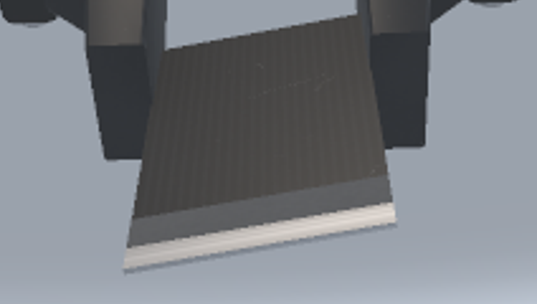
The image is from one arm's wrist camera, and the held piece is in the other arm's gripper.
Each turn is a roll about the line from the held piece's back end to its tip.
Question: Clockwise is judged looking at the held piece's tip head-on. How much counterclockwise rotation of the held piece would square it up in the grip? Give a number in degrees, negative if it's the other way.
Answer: -9
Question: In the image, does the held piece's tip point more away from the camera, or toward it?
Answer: toward
